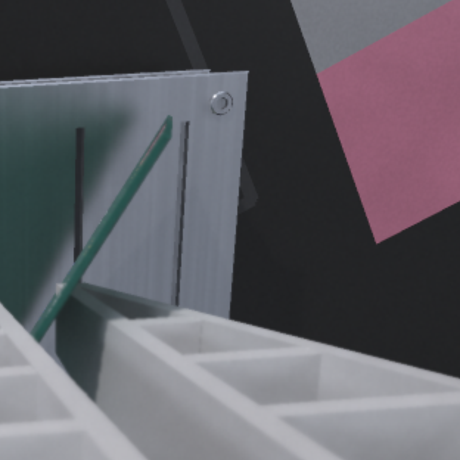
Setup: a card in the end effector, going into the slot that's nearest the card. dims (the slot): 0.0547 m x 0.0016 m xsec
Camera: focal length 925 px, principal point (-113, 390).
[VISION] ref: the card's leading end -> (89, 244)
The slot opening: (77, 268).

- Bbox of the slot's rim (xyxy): [71, 131, 84, 393]
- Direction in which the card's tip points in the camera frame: [0.28, -0.29, 0.91]
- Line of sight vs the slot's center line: 19°
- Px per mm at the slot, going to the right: 4.9
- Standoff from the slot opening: 6.1 mm
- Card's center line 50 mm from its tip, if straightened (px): (181, 312)
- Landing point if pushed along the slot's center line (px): (81, 238)

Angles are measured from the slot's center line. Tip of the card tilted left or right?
Right

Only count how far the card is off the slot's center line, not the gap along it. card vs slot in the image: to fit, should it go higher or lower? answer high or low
low

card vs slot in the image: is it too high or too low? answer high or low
high

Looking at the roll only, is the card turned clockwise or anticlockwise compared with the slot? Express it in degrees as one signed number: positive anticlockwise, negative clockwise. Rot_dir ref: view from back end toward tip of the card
-31

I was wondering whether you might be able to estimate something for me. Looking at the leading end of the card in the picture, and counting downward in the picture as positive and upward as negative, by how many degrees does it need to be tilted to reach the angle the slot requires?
-2°

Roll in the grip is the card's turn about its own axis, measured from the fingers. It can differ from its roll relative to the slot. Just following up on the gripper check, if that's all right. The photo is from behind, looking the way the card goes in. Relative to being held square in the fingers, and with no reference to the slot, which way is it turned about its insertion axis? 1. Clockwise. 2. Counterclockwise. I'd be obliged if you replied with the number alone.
1
